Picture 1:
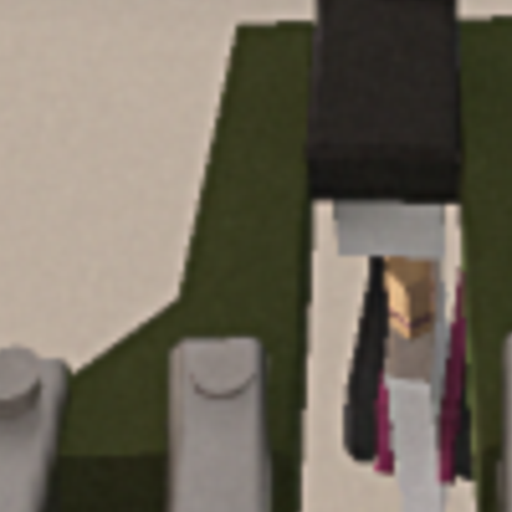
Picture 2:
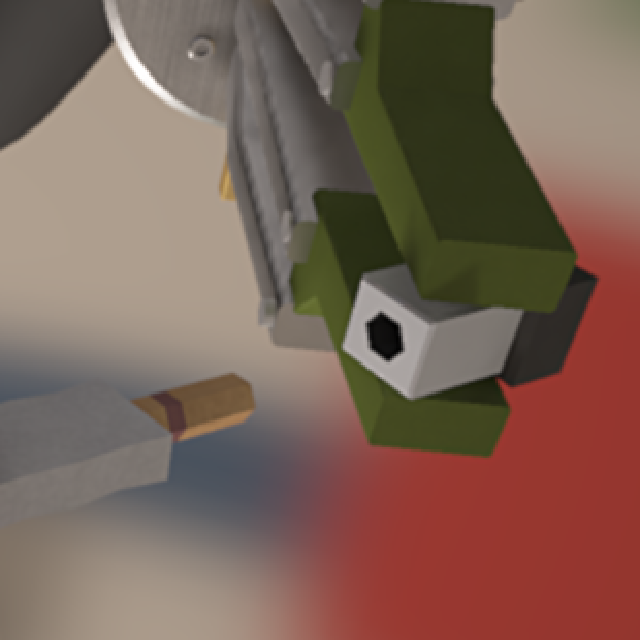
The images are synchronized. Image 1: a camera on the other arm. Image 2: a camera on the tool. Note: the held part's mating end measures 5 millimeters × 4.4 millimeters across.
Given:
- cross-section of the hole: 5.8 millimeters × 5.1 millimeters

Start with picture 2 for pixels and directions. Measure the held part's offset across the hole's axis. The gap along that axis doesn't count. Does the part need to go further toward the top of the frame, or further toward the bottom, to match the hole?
Further toward the top
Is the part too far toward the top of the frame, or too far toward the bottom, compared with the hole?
Too far toward the bottom
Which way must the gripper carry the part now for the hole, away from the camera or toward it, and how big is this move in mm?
Away from the camera, 2.5 mm.
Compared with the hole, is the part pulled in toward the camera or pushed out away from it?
Pulled in
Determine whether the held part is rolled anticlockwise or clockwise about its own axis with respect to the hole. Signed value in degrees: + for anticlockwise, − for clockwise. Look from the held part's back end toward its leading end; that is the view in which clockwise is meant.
6
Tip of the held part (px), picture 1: [408, 259]
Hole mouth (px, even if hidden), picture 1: [394, 192]
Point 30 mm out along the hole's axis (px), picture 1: [406, 325]
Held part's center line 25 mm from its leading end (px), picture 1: [418, 356]
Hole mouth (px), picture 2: [384, 336]
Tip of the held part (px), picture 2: [239, 396]
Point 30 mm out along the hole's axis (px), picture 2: [162, 397]
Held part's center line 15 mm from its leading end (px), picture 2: [116, 431]
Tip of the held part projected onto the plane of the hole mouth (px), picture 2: [406, 349]
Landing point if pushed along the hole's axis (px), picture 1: [399, 155]
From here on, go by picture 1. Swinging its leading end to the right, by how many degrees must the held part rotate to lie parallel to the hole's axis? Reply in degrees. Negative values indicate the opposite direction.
1
